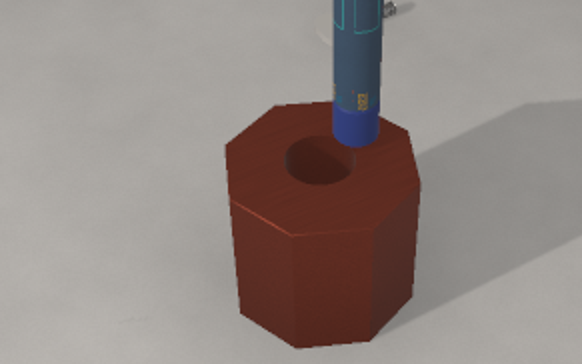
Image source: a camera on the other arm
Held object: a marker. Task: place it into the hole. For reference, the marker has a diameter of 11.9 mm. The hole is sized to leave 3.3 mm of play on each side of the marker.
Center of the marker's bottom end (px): (355, 134)
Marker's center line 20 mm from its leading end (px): (357, 74)
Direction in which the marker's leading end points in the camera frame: [-0.02, 0.69, 0.73]
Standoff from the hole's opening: 1.5 mm
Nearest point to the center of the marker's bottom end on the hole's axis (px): (320, 155)
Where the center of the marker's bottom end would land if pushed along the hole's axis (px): (355, 138)

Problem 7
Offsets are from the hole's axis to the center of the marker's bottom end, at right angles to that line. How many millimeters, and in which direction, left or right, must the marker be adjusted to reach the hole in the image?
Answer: 9.3 mm, left

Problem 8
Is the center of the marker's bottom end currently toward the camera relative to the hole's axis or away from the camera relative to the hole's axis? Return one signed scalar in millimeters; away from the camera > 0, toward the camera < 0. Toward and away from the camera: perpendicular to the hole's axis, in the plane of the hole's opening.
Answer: 8.1
